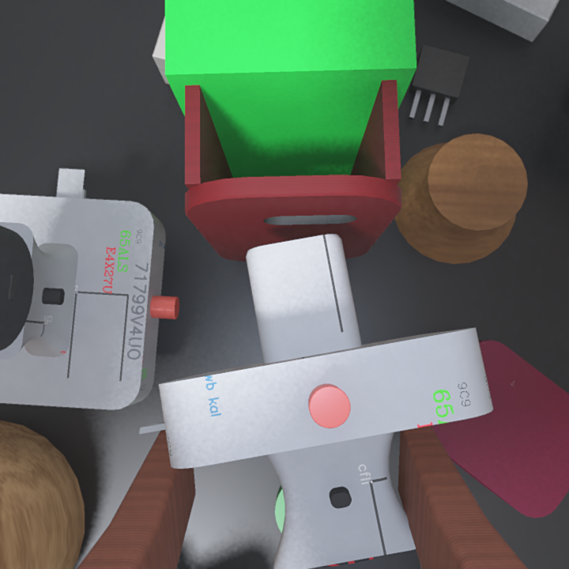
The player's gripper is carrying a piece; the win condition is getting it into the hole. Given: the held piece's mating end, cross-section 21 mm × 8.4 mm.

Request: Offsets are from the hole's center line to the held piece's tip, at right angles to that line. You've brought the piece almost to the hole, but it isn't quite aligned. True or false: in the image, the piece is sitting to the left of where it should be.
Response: True
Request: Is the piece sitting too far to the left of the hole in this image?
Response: Yes
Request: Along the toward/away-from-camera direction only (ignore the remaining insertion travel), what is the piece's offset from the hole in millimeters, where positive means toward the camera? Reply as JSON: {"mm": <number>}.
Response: {"mm": 5}
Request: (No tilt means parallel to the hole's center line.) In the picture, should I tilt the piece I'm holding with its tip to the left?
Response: No
